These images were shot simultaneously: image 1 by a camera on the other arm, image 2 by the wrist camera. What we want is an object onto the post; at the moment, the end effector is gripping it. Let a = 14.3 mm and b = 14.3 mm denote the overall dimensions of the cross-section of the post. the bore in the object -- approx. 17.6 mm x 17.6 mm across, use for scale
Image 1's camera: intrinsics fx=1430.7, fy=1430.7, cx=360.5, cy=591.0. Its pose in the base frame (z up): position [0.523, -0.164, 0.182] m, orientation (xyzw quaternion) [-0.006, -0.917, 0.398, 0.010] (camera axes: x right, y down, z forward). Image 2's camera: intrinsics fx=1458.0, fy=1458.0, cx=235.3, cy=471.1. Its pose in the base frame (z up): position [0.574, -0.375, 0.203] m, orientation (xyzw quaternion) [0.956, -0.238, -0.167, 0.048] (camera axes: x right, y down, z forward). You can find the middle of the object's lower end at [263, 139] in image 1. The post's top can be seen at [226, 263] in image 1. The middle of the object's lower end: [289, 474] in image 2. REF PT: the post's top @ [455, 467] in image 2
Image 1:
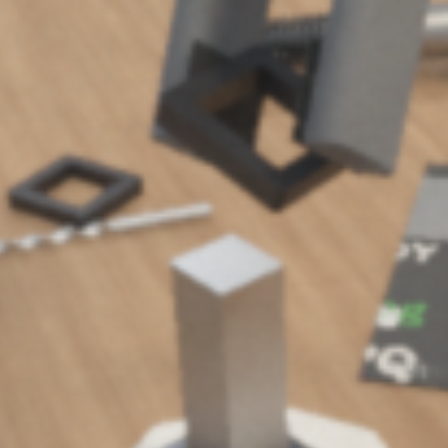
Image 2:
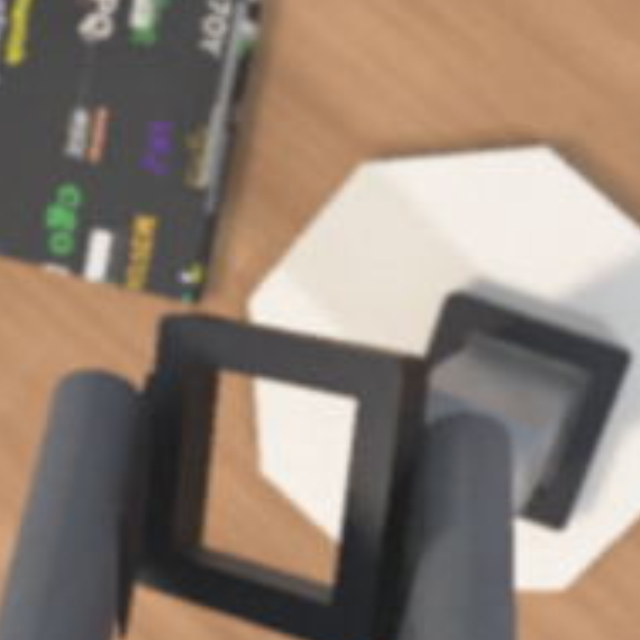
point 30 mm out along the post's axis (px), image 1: [217, 99]
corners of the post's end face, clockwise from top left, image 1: [169, 261], [232, 234], [284, 264], [221, 293]
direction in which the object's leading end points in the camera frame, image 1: [-0.29, 0.56, 0.78]
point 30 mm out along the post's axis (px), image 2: [400, 527]
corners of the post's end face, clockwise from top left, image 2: [413, 381], [543, 428], [496, 554], [370, 505]
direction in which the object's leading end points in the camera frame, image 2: [0.60, -0.11, 0.79]
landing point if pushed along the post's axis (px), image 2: [356, 430]
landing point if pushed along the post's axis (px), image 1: [268, 288]
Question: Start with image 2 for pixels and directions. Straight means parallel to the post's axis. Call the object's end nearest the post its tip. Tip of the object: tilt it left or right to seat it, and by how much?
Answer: Left by 19.6°
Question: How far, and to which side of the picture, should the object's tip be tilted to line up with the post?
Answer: 19.6° to the left
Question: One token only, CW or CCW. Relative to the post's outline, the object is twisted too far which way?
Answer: CCW
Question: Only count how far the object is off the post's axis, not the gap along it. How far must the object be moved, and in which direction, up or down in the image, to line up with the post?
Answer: 3.5 mm down
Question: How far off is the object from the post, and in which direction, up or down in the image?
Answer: 3.5 mm up
